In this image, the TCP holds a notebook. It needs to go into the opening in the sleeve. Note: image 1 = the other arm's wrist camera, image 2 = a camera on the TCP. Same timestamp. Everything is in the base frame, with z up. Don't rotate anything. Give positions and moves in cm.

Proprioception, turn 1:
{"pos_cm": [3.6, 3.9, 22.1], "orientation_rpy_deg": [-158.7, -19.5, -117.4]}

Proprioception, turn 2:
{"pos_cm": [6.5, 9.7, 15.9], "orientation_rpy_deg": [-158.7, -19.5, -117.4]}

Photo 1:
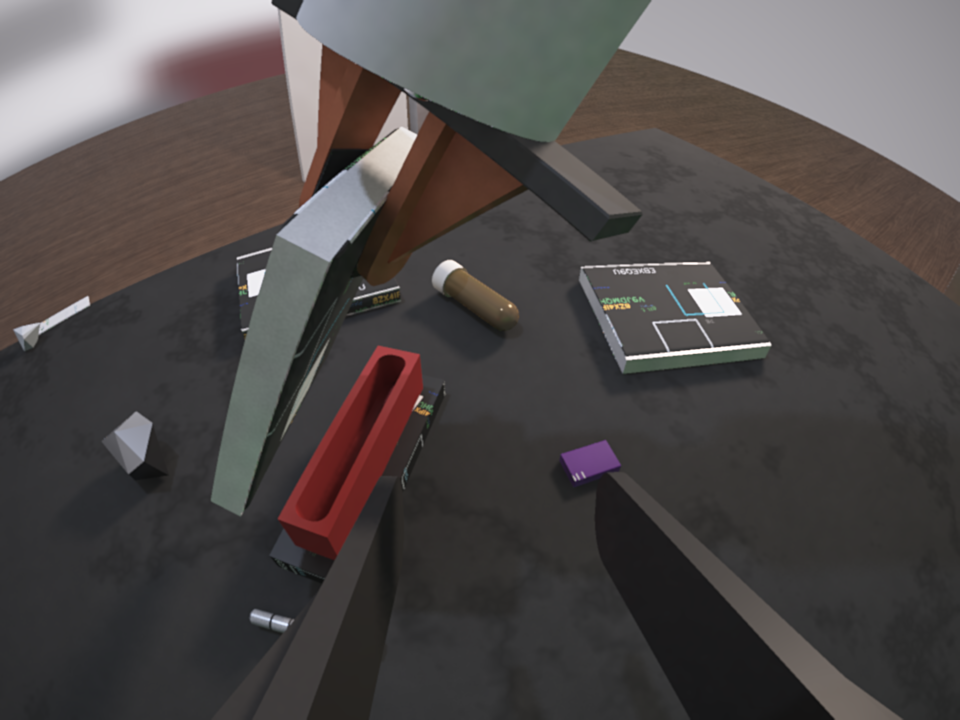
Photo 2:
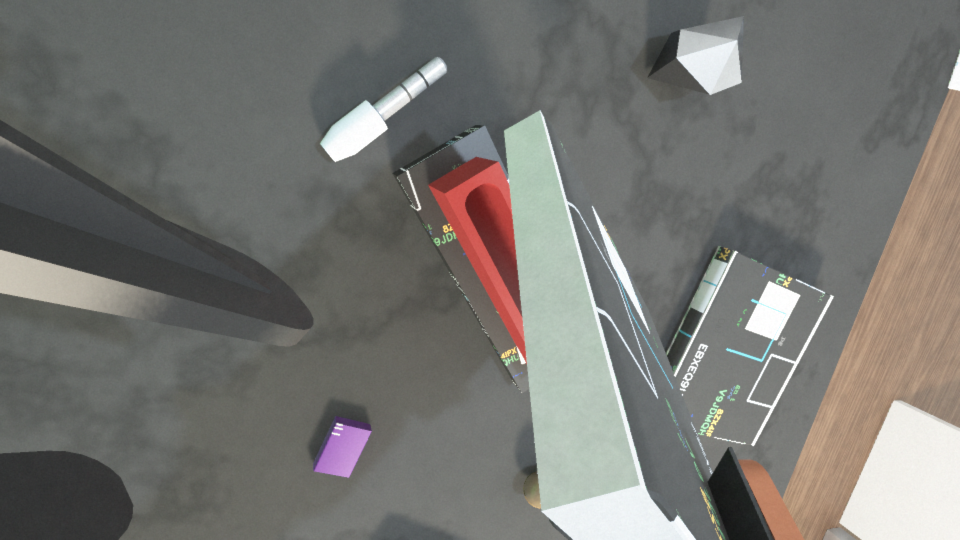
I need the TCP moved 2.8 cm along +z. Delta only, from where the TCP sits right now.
[0.0, 0.0, 2.8]
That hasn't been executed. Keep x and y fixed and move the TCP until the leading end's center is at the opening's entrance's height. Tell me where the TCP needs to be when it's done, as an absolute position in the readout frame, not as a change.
[6.5, 9.7, 13.4]
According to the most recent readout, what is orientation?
[-158.7, -19.5, -117.4]
